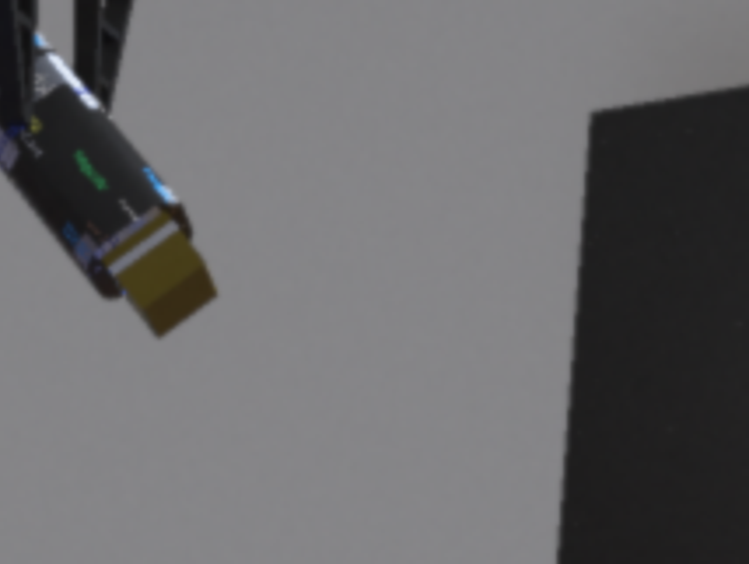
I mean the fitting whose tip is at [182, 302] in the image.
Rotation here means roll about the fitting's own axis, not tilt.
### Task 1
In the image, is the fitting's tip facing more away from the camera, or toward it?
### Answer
toward
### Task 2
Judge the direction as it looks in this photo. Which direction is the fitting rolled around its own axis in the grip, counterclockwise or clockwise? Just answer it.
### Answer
clockwise
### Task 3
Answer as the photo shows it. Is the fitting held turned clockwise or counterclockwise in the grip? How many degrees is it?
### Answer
clockwise, 17 degrees
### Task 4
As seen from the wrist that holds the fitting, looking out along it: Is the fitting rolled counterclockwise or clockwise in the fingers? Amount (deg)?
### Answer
counterclockwise, 17 degrees
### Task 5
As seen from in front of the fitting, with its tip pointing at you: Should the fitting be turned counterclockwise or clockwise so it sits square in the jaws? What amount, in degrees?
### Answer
counterclockwise, 17 degrees
